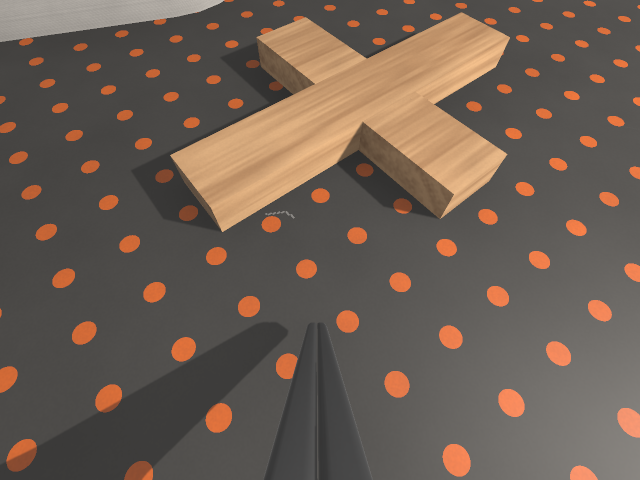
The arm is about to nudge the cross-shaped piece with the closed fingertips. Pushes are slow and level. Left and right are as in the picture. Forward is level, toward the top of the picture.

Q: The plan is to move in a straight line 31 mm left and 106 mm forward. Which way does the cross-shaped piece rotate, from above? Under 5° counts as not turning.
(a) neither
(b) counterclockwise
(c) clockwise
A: c
